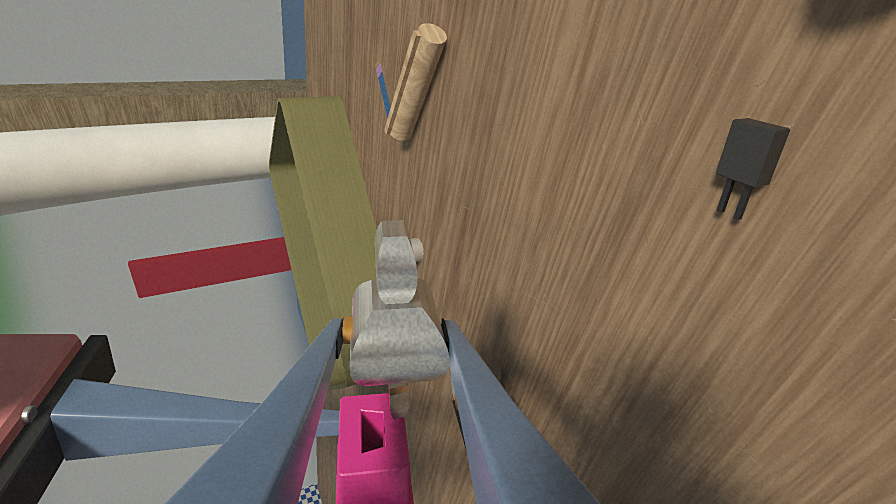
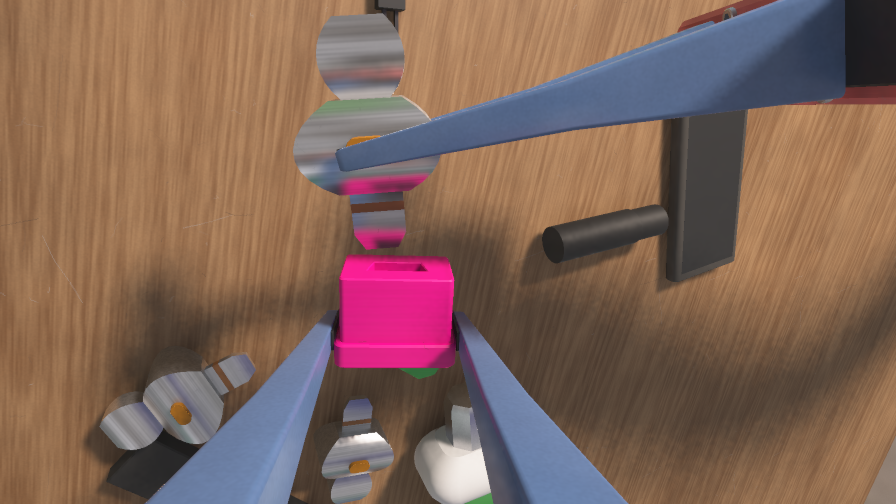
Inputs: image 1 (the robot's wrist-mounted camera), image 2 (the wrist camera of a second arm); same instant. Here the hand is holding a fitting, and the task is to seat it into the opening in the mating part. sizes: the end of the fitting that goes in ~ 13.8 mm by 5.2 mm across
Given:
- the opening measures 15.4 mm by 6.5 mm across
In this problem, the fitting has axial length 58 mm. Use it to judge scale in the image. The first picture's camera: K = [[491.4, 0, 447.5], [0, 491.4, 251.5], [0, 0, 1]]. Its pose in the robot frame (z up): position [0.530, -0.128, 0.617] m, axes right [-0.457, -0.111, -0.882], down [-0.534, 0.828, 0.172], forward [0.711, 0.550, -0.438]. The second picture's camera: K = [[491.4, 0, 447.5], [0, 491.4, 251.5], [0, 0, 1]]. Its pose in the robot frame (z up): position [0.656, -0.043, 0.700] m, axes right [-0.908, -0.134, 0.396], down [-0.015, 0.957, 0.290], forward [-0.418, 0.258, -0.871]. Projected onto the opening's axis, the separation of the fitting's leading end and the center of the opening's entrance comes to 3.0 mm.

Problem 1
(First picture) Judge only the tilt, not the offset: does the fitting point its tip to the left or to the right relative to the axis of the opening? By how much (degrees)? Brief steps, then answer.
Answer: Tip at [398, 408]
50 mm back along its center line: [394, 255]
If it were straight, that would be at [400, 265]
The difference has a component of 5.6 px to the left
At about 3.95 px/mm, that's 5.6 / 3.95 = 1.4 mm
Its tail end leans asin(1.4 / 50) = 2° that way, so its tip points to the right
Answer: right, 2°

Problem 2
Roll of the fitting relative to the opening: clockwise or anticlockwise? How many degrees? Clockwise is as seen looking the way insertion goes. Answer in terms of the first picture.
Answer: clockwise, 1°

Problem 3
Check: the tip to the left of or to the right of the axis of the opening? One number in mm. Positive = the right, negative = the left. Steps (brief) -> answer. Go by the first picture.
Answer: Tip at [398, 408], opening at [372, 429]
Gap along the axis ≈ 3.0 mm
Pushed straight in, it lands at [398, 415]
Its miss has a component of 25.6 px to the right
Scale that way ≈ 3.4 px/mm
Offset = 25.6 / 3.4 = 7.5 mm
Answer: 7.5

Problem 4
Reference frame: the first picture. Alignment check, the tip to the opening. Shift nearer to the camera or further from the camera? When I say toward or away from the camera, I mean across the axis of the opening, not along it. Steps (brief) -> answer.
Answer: The first picture: tip at [398, 408], opening at [372, 429]
The second picture: tip at [382, 246], opening at [397, 266]
Let g be the gap along the axis, d the offset away from the first picture's camera, and s the offset to the right in the first picture
s ≈ 7.5 mm
In the first picture it looks 5.2 mm out along the axis: 0.66 g + 0.75 d - 0.03 s = 5.2
In the second picture it looks 5.4 mm out along the axis: 0.94 g + 0.02 d + 0.33 s = 5.4
Solving: g = 3.0 mm, d = 4.6 mm
Answer: nearer

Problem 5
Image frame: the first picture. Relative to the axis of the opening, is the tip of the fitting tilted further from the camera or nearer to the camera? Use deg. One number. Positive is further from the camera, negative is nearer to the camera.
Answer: -6

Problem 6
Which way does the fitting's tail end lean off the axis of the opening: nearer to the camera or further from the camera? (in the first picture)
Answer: further
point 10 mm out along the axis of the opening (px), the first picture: [372, 404]
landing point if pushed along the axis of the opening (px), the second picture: [382, 256]

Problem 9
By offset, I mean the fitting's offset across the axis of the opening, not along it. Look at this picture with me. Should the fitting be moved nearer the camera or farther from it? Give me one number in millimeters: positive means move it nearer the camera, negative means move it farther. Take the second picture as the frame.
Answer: +7.8 mm

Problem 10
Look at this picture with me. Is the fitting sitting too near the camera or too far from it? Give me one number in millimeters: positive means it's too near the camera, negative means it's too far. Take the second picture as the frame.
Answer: -7.8 mm
